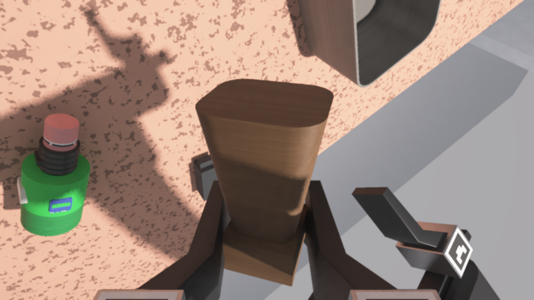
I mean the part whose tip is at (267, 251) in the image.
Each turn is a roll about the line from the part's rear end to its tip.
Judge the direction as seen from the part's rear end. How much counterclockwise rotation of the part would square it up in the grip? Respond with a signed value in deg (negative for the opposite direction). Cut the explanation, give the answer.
+17
